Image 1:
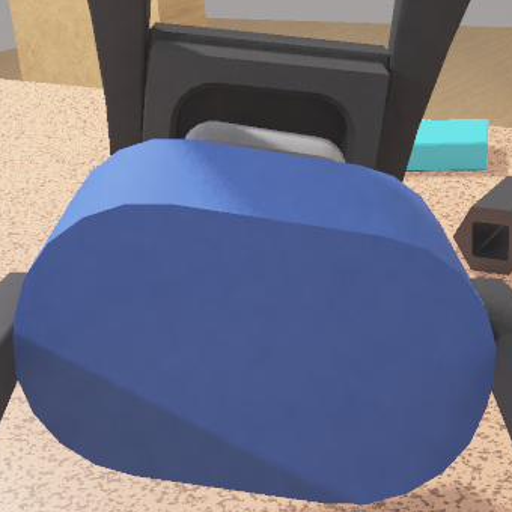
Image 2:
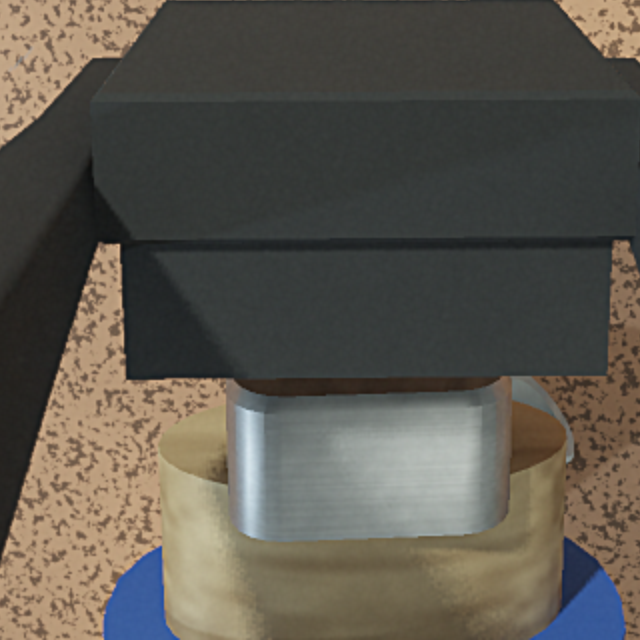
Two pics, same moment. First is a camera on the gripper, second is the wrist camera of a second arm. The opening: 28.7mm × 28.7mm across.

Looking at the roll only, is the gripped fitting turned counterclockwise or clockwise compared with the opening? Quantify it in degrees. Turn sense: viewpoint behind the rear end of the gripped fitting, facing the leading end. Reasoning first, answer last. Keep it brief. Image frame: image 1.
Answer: Across its leading end, its midline runs from (179, 195) to (331, 218)
Matched to the opening, that would run from (178, 198) to (331, 214)
So it's rolled about 3° clockwise
=> Clockwise, 3 degrees
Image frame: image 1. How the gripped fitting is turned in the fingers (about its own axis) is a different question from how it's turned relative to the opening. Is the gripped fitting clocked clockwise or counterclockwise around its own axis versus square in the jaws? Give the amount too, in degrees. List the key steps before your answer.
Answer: Across its leading end, its midline runs from (179, 195) to (331, 218)
Square in the fingers, that would run from (178, 205) to (332, 207)
So it's rolled about 8° clockwise
=> Clockwise, 8 degrees
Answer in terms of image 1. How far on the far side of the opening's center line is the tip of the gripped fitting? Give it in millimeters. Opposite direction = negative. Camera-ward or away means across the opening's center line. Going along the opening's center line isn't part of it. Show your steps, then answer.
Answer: Image 1: leading end at (255, 206), opening at (257, 178)
Image 2: leading end at (363, 335), opening at (363, 285)
Let g be the gap along the axis, d the offset away from image 1's camera, and s the offset to the right in image 1
s ≈ -0.2 mm
In image 1 it looks 4.6 mm out along the axis: 0.26 g + 0.97 d = 4.6
In image 2 it looks 4.7 mm out along the axis: 0.93 g - 0.37 d + 0.03 s = 4.7
Solving: g = 6.3 mm, d = 3.1 mm
=> 3.1
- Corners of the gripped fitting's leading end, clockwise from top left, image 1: (189, 119), (345, 143), (317, 288), (169, 266)
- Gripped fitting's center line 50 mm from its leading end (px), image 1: (253, 329)
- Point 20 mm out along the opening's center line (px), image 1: (256, 213)
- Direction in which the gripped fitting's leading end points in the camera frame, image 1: [0.03, -0.37, 0.93]
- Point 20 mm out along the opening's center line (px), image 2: (363, 477)
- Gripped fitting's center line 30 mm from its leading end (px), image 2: (364, 606)
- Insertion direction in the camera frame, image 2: [0.00, -0.98, -0.22]
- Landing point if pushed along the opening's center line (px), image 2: (363, 274)
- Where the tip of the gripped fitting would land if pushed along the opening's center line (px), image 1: (255, 195)
